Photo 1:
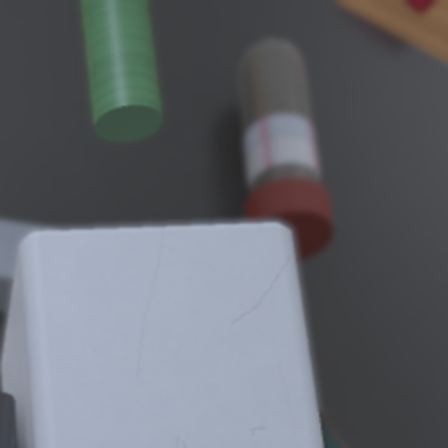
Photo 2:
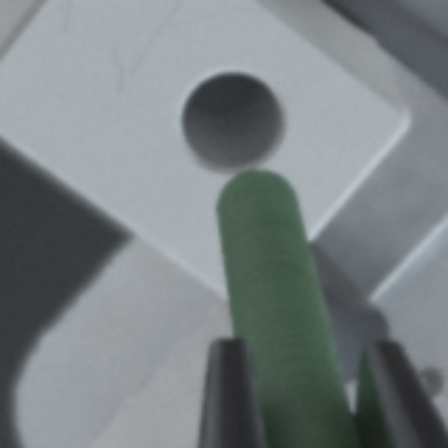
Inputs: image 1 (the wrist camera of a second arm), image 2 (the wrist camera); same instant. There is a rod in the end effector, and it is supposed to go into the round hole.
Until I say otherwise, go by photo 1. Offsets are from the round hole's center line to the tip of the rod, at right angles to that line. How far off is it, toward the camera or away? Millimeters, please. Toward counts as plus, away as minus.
+3 mm
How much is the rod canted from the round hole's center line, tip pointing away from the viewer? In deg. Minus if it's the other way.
-1
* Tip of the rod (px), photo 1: (128,124)
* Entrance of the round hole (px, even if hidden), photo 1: (151,284)
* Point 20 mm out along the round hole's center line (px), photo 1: (133,119)
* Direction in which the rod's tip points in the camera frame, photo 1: [0.07, 0.95, -0.29]
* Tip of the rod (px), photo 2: (257,208)
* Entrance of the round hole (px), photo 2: (231,121)
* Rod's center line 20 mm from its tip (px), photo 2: (274,294)
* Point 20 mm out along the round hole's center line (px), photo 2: (246,191)
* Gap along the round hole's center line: 18 mm
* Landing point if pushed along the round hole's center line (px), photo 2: (243,144)
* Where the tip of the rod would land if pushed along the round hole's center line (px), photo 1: (145,275)
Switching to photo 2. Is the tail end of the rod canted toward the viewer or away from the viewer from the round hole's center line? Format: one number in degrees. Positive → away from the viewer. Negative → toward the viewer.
0
